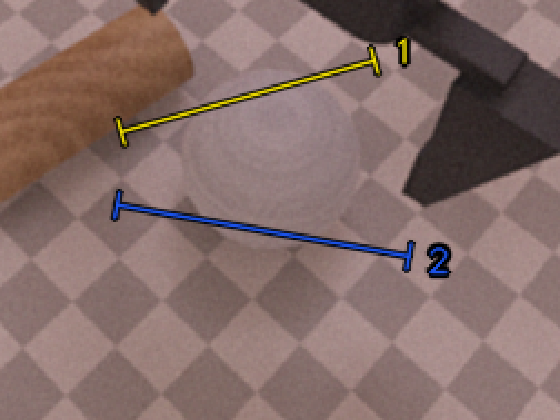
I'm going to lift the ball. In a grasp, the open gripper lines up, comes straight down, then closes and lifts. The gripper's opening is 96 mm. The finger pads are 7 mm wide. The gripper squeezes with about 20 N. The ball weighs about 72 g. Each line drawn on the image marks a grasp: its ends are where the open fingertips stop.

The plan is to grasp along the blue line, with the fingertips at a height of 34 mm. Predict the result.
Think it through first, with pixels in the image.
Open fingertips: (117, 205) and (408, 256)
Way in: clear.
The fingers overlap it by 15 mm from their tips.
They meet a corner or a slope.
That's too steep for friction to hold.
Answer: It slips out as the fingers close.
